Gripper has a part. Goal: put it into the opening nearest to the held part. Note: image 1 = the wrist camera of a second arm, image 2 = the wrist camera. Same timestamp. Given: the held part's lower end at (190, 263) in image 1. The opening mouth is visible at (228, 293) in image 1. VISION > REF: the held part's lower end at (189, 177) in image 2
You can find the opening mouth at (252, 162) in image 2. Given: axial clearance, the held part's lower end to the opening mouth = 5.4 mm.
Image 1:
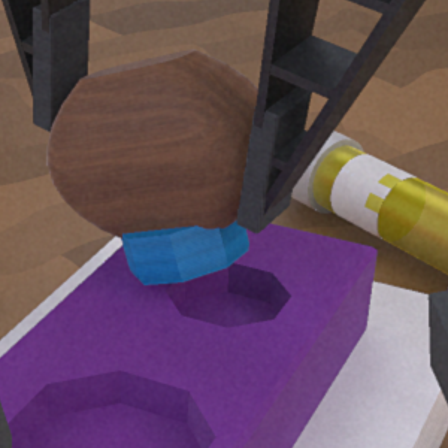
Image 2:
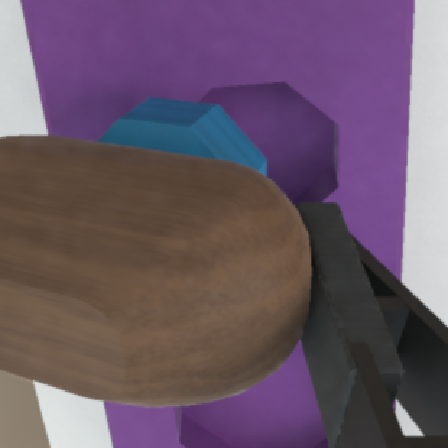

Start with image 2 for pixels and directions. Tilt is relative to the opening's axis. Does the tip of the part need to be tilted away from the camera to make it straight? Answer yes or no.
no
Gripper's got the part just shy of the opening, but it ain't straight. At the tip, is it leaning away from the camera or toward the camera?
Away
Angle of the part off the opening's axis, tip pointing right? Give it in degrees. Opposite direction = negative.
21
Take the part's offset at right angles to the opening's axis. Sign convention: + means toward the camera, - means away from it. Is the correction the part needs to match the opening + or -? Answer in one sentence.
The correction is +.
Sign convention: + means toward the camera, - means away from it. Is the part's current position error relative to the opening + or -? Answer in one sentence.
The error is -.
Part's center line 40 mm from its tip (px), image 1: (147, 103)
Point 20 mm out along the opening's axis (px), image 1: (232, 220)
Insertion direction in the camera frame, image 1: [-0.01, 0.83, 0.56]
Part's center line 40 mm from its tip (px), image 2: (61, 295)
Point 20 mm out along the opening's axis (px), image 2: (253, 223)
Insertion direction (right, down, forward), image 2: [0.16, -0.52, 0.84]
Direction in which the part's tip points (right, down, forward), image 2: [0.50, -0.42, 0.75]
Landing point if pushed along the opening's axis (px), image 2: (191, 162)
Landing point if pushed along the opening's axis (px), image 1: (190, 281)
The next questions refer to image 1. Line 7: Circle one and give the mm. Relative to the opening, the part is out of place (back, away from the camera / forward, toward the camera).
Back, away from the camera, 4.8 mm
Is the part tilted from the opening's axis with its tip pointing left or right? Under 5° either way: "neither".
Right
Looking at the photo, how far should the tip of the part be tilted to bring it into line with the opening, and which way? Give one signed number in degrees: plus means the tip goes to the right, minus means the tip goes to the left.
-16°
